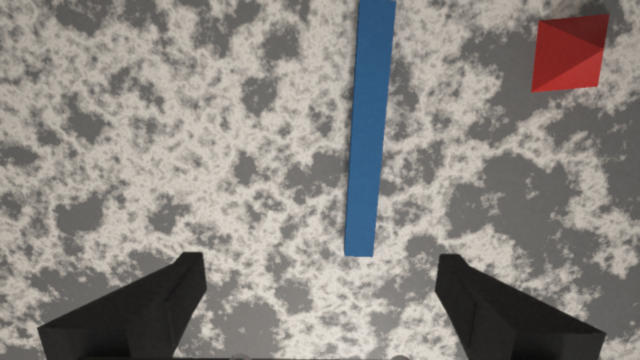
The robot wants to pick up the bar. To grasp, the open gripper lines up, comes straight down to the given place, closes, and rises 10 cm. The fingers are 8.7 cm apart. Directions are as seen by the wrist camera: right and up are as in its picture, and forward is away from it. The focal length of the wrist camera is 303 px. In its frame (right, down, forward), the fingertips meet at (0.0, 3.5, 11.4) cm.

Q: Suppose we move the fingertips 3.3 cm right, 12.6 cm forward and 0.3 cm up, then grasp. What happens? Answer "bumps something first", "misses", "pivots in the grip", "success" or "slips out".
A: misses

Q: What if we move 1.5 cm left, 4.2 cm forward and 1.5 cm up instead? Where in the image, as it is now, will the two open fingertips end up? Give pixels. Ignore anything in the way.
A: (206, 217) and (376, 218)

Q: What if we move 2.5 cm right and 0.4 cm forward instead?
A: (273, 268) and (496, 270)
